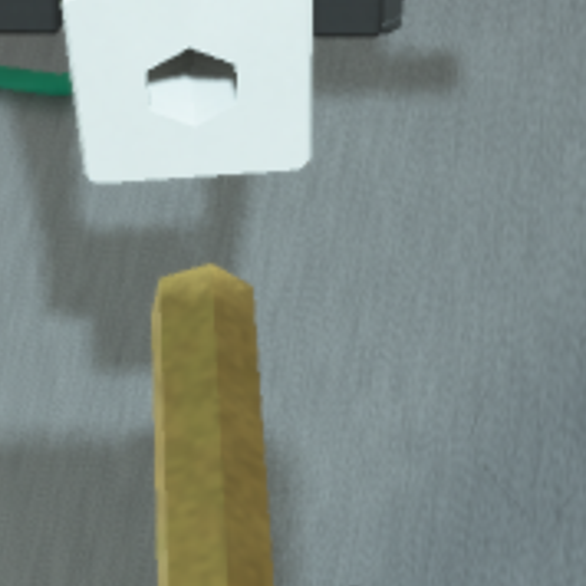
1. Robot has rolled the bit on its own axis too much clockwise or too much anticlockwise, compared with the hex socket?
clockwise
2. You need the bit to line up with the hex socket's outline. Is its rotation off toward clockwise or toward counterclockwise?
It's off toward clockwise.
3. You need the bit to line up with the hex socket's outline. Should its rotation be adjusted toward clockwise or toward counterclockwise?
It should be adjusted toward counterclockwise.
